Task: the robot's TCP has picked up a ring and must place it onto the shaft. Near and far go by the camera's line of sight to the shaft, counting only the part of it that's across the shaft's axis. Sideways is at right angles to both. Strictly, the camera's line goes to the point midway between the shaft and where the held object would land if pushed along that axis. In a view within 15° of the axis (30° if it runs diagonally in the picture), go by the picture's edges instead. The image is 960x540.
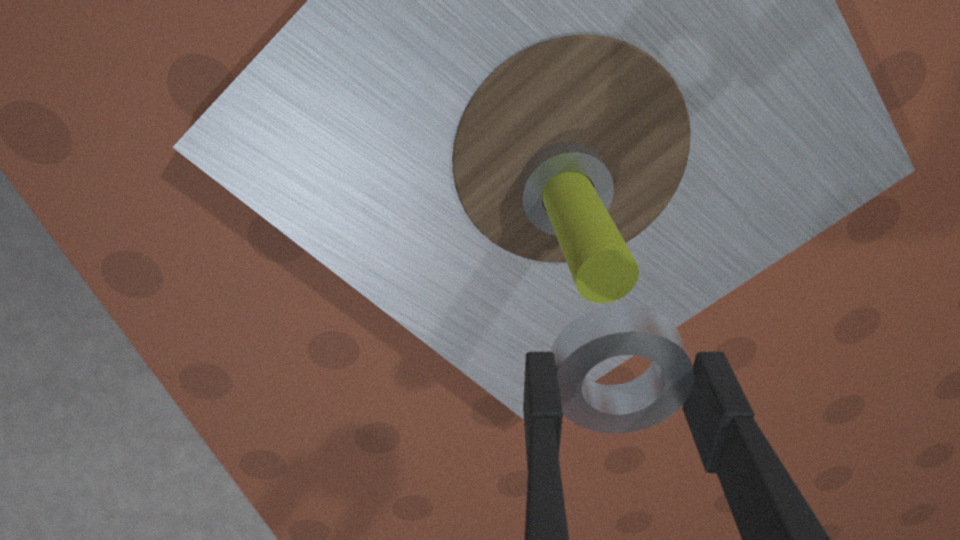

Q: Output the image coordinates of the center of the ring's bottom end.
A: (615,357)
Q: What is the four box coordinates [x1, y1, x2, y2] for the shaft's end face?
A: [575, 250, 638, 303]
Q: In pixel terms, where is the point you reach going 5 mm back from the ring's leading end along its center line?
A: (619,371)
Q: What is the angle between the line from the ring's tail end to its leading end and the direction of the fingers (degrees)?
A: 0 degrees
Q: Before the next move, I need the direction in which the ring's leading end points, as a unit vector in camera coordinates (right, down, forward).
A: [0.00, -0.55, 0.83]
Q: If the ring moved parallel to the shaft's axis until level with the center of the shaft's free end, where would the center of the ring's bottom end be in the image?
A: (588,293)
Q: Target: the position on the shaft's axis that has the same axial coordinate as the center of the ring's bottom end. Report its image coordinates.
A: (637,340)
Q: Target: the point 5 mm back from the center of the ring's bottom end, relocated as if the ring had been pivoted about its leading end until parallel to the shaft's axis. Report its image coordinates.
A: (621,371)
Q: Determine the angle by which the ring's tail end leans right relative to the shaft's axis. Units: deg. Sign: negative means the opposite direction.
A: -5
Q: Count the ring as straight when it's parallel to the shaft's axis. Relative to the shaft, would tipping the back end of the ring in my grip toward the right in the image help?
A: Yes
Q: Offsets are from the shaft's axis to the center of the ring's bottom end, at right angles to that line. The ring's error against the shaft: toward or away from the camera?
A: Away
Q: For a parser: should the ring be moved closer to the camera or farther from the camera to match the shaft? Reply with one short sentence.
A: It should be moved closer to the camera.
